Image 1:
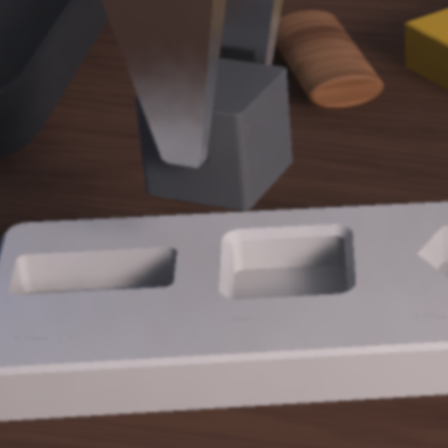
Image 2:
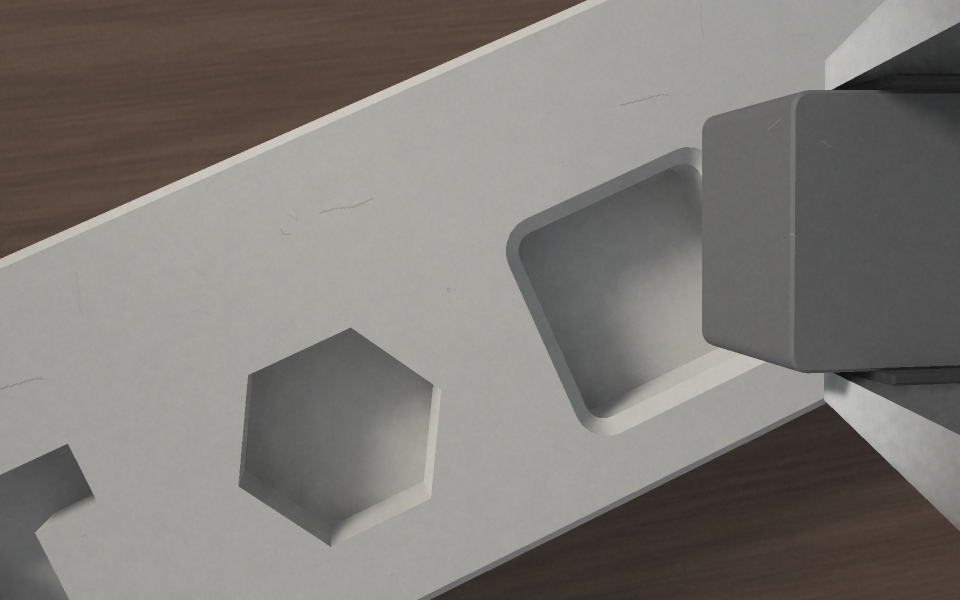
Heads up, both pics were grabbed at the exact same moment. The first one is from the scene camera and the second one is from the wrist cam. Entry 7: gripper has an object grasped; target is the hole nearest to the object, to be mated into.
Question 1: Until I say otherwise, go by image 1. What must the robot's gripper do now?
Roll the object 23.6 deg anticlockwise, as seen from its tail end. Move the object 13.5 mm to the right and 1.9 mm away from the viewer. Then guide it straight in.
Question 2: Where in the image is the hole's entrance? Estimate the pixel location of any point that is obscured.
x=287, y=260
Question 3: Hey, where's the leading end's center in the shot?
x=220, y=177
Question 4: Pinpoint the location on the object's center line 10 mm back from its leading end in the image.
x=216, y=137
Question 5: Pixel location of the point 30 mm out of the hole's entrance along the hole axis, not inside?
x=279, y=146
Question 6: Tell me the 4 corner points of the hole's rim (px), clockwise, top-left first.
x=230, y=233, x=344, y=228, x=347, y=288, x=227, y=295
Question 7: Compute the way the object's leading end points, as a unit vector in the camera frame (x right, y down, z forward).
[0.00, 0.86, 0.52]
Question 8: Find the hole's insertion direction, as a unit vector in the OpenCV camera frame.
[0.00, 0.85, 0.53]
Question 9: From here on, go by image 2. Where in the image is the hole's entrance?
x=648, y=291
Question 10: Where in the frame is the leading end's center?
x=809, y=229
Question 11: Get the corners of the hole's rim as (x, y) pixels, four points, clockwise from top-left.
x=514, y=240, x=698, y=155, x=776, y=340, x=597, y=427
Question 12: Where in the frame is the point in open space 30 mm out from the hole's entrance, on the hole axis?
x=731, y=305
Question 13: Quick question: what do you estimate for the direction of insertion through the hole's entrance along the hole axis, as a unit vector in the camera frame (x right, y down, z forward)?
[-0.14, -0.05, 0.99]
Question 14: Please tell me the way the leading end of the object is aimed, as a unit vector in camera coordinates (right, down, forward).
[-0.15, -0.07, 0.99]
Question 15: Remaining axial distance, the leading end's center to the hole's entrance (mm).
24.4 mm
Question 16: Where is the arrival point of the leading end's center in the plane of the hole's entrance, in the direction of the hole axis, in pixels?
x=729, y=231
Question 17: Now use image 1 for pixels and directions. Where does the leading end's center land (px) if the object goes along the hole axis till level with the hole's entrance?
x=229, y=269
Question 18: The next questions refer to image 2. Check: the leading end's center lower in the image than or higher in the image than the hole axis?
higher
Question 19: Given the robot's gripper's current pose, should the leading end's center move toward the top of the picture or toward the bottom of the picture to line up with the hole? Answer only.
down
